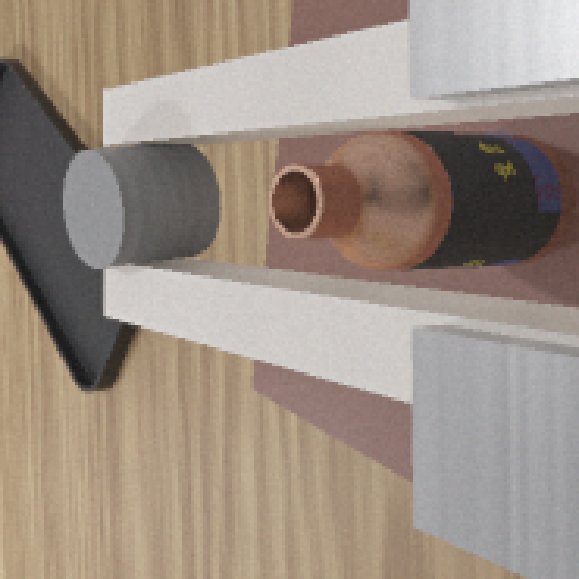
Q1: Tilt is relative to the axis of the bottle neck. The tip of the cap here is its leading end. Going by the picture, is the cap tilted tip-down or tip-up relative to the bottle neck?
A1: tip-up
